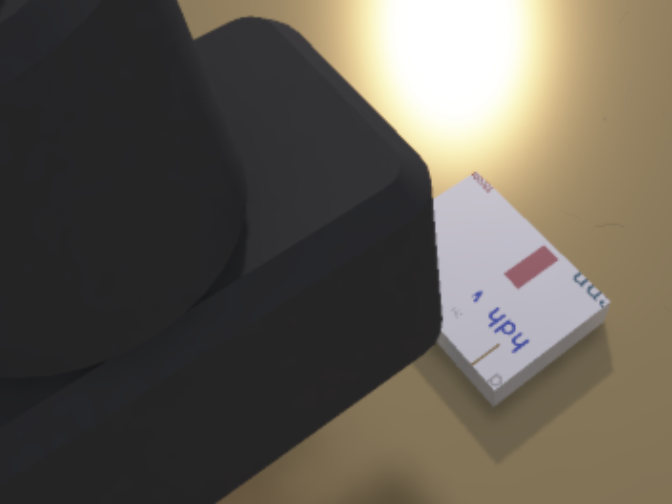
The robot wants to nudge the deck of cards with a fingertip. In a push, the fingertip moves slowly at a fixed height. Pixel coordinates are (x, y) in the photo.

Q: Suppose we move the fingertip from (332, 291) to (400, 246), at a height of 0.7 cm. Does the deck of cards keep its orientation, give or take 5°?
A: No
